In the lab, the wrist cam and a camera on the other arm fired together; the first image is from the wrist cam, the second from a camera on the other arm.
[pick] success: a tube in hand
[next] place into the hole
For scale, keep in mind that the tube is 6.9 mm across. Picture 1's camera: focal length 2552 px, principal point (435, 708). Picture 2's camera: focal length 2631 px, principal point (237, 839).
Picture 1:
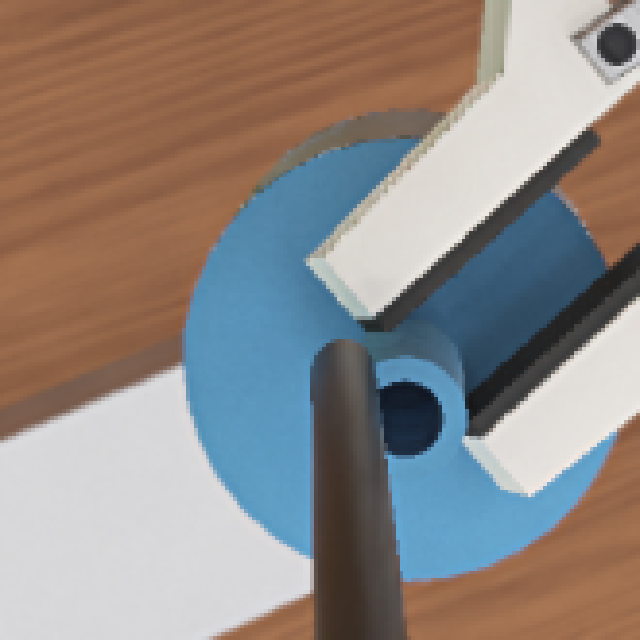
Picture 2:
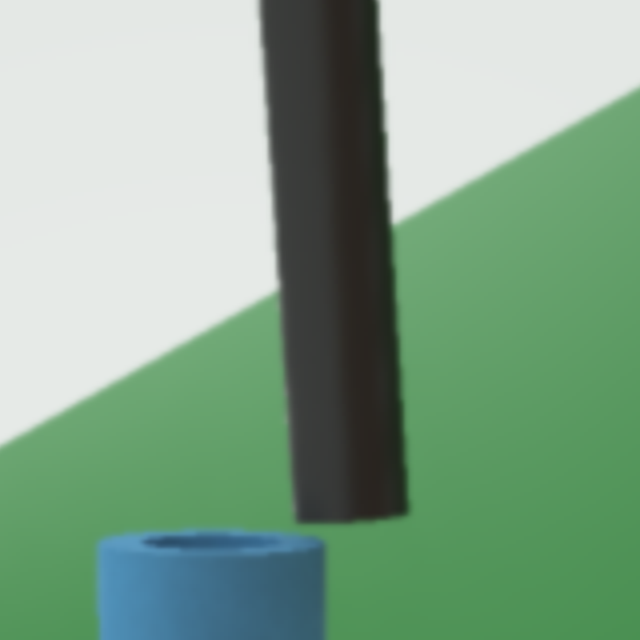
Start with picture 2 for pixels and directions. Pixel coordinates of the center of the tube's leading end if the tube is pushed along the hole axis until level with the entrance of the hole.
(351, 539)
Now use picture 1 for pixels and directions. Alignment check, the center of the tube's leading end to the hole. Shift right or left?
right
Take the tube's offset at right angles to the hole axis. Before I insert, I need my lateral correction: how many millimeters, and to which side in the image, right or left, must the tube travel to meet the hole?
6.4 mm, right
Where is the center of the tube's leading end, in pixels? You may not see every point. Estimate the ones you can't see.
(343, 371)
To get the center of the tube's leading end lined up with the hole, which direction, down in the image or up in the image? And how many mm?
down, 5.4 mm
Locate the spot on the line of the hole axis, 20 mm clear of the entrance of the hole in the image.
(403, 454)
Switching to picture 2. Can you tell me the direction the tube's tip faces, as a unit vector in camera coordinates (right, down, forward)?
[0.07, 0.98, 0.21]
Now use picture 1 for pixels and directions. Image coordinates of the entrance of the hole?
(404, 419)
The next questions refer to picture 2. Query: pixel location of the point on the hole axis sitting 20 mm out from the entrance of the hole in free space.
(211, 192)
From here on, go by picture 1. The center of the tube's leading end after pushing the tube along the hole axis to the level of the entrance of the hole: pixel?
(343, 369)
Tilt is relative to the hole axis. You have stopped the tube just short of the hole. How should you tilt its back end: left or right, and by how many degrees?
Left, 2°
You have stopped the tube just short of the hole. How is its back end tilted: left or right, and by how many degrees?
Right, 2°
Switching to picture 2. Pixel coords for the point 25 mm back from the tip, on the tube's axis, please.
(323, 81)
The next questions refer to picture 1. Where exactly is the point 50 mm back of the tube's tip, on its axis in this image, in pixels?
(351, 495)
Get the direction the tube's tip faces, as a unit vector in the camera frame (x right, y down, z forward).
[-0.05, -0.34, 0.94]
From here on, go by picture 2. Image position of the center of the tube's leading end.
(351, 517)
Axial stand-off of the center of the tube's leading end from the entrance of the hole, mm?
1.3 mm
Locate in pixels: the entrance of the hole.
(211, 542)
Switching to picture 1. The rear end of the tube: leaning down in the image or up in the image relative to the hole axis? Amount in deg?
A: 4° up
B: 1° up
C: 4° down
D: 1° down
C
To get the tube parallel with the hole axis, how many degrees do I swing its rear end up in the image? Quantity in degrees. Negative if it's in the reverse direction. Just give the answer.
4
